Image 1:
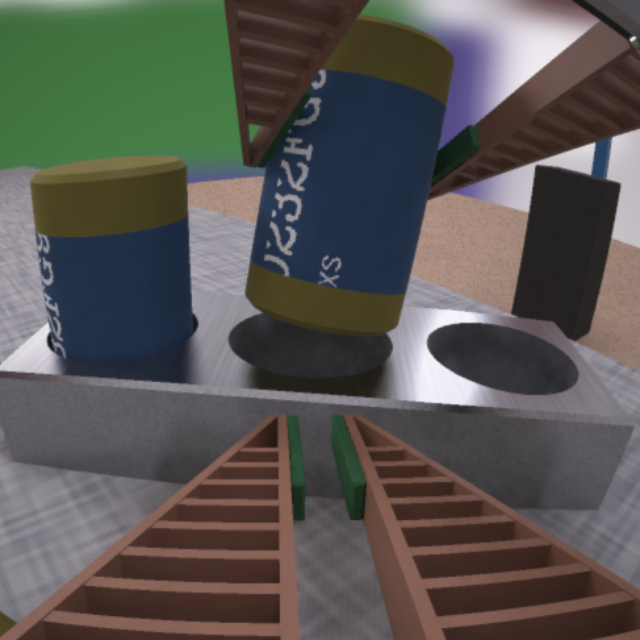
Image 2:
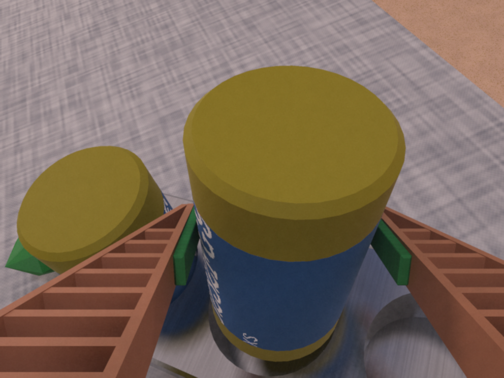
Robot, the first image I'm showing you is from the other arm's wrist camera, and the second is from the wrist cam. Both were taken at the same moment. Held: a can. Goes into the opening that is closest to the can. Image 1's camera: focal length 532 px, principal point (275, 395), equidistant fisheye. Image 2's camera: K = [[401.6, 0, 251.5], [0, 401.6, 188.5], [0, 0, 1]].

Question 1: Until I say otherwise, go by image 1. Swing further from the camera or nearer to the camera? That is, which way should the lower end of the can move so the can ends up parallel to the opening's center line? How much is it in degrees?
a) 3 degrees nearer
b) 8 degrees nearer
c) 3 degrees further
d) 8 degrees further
d
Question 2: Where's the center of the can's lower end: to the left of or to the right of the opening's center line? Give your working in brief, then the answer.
Lower end at (320, 312), opening at (310, 338)
Gap along the axis ≈ 8.0 mm
Pushed straight in, it lands at (319, 337)
Its miss has a component of 8.4 px to the right
Scale that way ≈ 3.37 px/mm
Offset = 8.4 / 3.37 = 2.5 mm
So: right
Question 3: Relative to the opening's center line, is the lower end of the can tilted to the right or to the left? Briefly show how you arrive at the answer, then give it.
Lower end at (320, 312)
50 mm back along its center line: (354, 141)
If it were straight, that would be at (329, 138)
The difference has a component of 26.5 px to the right
At about 3.73 px/mm, that's 26.5 / 3.73 = 7.1 mm
Its top leans asin(7.1 / 50) = 8° that way, so its lower end points to the left
So: left
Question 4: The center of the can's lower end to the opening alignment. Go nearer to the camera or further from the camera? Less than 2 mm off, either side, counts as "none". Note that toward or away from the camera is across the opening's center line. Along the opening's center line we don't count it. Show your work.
Image 1: lower end at (320, 312), opening at (310, 338)
Image 2: lower end at (275, 297), opening at (271, 305)
Let g be the gap along the axis, d the offset away from image 1's camera, and s the offset to the right in image 1
s ≈ 2.5 mm
In image 1 it looks 7.7 mm out along the axis: 0.91 g + 0.41 d = 7.7
In image 2 it looks 2.6 mm across the axis (right is positive): 0.67 d + 0.74 s = 2.6
Solving: g = 8.0 mm, d = 1.1 mm
So: none
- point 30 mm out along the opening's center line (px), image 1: (315, 239)
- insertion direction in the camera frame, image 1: [-0.02, 0.86, 0.51]
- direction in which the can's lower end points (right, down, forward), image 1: [-0.17, 0.91, 0.39]
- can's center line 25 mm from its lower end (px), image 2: (279, 262)
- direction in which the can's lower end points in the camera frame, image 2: [0.00, 0.64, 0.77]
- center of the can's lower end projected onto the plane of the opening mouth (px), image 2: (278, 304)
